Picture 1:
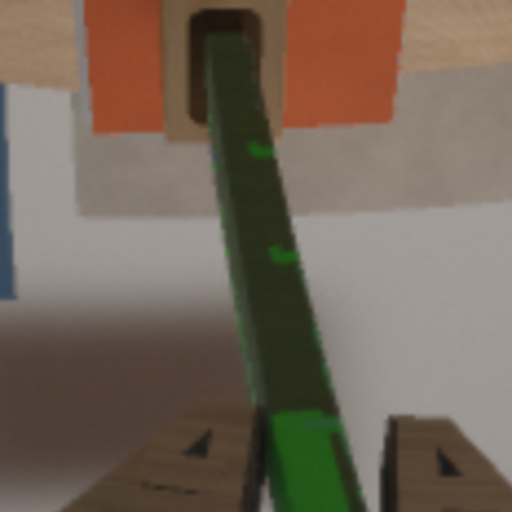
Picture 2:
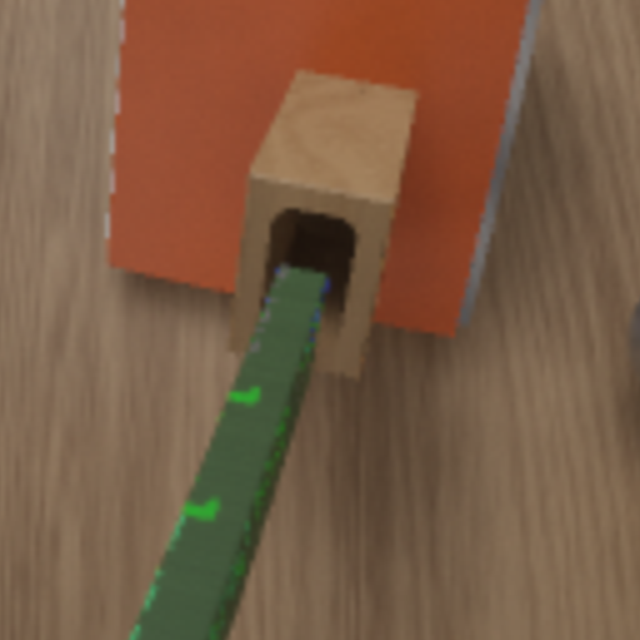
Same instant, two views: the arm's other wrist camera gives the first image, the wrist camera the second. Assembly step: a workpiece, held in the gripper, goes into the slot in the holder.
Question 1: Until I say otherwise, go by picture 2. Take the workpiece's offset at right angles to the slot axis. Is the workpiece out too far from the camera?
Yes
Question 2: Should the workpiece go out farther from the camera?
No
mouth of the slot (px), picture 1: [224, 69]
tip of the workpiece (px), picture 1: [227, 80]
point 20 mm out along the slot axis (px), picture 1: [238, 158]
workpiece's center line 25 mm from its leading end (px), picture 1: [249, 202]
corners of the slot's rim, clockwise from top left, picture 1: [186, 8], [263, 7], [259, 124], [188, 126]
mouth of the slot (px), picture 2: [306, 282]
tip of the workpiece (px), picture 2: [295, 323]
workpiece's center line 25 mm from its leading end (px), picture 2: [249, 455]
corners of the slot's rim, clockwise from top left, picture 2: [273, 204], [360, 221], [336, 354], [255, 338]
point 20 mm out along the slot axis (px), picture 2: [274, 377]
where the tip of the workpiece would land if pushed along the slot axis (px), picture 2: [304, 296]
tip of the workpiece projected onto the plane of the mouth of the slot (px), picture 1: [224, 56]
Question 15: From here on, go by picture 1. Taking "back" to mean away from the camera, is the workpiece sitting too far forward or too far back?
too far forward
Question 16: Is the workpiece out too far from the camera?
No
